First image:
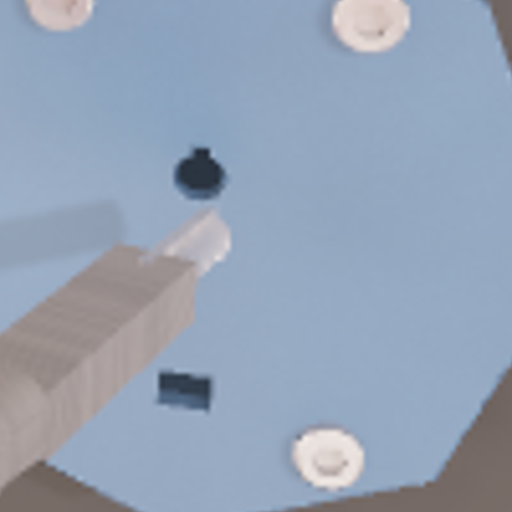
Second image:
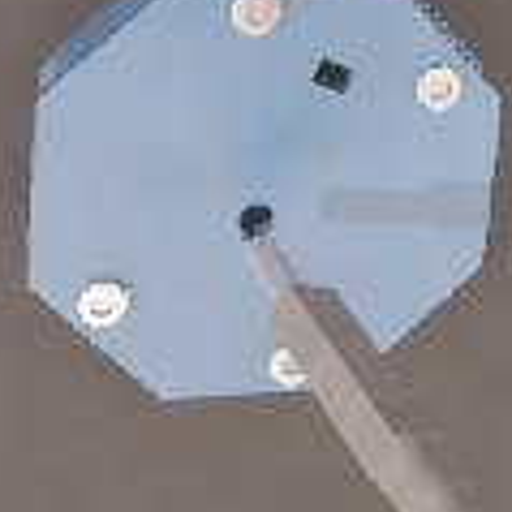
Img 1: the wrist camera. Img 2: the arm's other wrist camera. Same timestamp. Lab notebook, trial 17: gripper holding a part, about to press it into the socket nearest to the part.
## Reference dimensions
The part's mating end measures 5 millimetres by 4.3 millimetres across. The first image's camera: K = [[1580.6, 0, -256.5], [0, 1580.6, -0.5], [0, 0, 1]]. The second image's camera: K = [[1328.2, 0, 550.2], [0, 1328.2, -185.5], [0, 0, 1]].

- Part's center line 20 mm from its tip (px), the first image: (117, 313)
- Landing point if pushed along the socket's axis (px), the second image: (254, 208)
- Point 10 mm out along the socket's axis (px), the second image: (263, 257)

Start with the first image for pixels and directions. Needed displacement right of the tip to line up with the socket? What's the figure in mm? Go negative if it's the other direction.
-1

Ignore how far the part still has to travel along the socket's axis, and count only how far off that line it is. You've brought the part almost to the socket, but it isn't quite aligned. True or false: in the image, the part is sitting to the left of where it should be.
False
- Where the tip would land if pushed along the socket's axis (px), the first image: (211, 194)
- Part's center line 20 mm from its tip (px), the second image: (327, 343)

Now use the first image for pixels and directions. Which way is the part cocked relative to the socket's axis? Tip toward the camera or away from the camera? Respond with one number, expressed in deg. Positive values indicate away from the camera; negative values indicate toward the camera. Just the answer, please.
-0.8
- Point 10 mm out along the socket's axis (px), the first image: (197, 214)
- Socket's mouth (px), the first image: (199, 178)

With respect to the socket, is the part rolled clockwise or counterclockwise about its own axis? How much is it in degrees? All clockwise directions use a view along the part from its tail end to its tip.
0.5 degrees counterclockwise
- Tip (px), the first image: (209, 235)

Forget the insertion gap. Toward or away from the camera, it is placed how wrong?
Too far away from the camera
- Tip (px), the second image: (260, 248)
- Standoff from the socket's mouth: 11 mm
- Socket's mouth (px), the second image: (257, 220)
